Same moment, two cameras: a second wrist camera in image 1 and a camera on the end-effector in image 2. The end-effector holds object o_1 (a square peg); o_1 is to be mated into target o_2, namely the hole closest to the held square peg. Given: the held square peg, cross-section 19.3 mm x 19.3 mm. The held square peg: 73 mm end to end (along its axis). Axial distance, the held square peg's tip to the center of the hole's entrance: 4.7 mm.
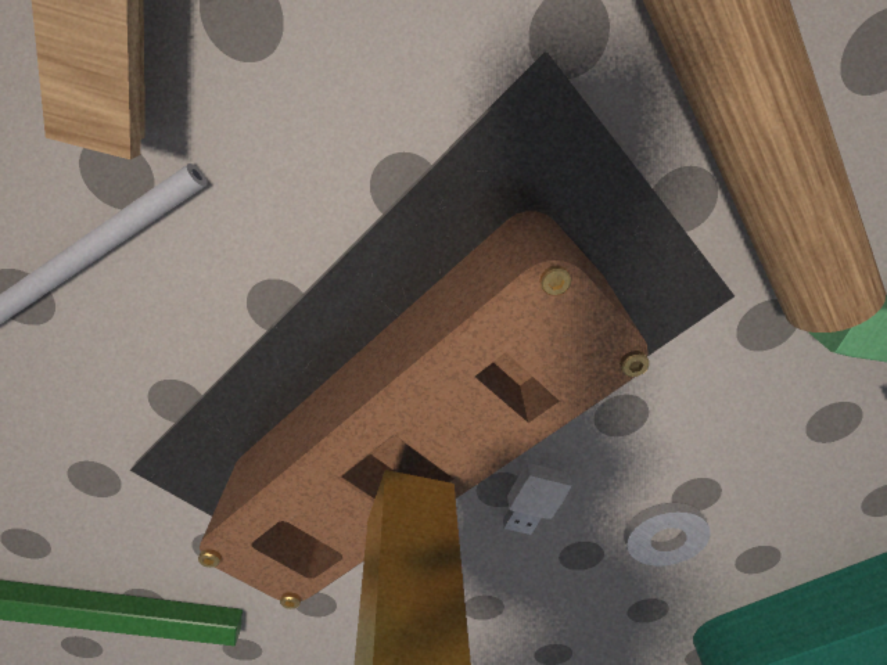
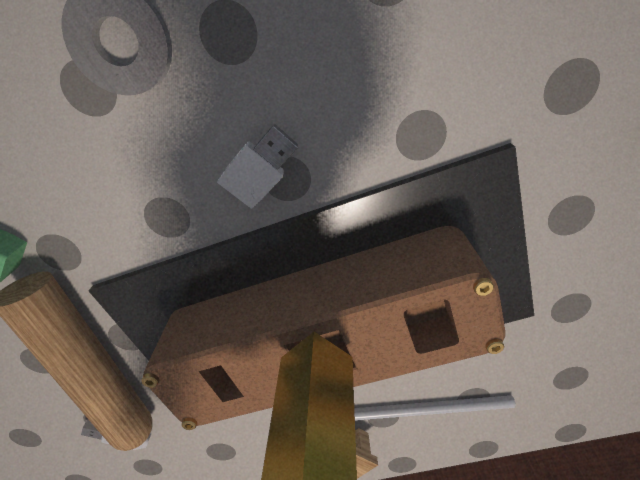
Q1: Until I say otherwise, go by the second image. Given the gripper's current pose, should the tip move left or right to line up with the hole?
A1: right

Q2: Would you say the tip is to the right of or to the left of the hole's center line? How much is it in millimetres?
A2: 2.0 mm left

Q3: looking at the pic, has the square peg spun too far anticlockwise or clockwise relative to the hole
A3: anticlockwise

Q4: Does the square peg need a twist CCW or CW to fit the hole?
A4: It needs a 28.1° twist CW.

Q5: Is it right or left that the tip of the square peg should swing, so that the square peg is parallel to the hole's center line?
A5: left

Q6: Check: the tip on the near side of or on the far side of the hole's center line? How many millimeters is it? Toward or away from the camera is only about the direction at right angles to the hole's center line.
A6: 5.4 mm to the near side
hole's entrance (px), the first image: [396, 478]
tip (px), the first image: [410, 501]
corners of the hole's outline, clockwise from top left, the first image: [340, 478], [394, 436], [451, 478], [397, 516]
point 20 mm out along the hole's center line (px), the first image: [390, 539]
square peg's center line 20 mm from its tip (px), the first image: [409, 564]
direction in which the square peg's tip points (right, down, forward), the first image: [-0.05, -0.48, 0.88]
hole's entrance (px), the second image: [321, 357]
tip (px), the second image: [316, 357]
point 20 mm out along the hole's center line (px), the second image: [322, 401]
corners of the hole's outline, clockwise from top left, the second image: [285, 346], [338, 331], [356, 368], [306, 381]
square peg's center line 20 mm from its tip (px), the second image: [313, 404]
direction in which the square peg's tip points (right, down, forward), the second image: [0.04, -0.53, 0.85]
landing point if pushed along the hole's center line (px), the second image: [316, 347]
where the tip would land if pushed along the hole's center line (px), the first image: [410, 488]
